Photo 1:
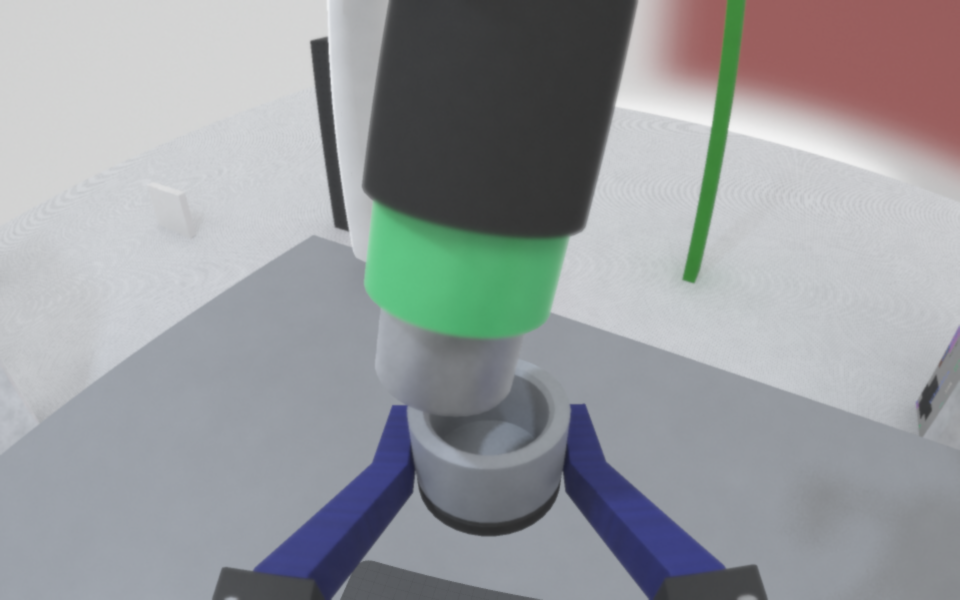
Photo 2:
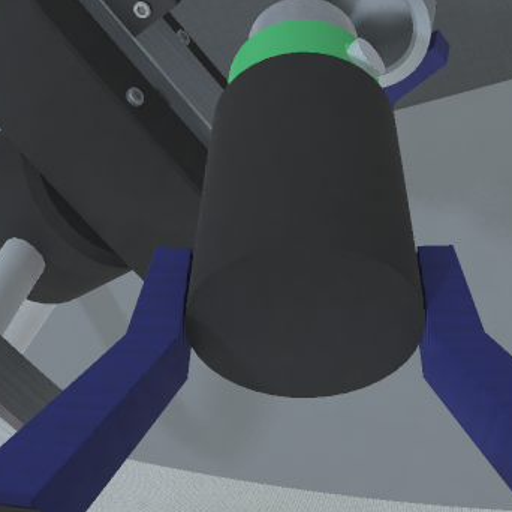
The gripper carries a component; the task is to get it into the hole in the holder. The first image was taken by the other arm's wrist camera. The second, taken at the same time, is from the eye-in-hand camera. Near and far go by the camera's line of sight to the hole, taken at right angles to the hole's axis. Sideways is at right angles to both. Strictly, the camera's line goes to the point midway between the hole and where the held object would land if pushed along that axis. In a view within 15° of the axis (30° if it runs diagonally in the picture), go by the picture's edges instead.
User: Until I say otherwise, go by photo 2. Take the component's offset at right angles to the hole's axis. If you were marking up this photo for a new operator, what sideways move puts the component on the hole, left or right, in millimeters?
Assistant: Right, 10 mm

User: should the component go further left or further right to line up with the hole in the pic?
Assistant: further right

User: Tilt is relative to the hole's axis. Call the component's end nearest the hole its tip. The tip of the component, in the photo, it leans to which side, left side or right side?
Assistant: left
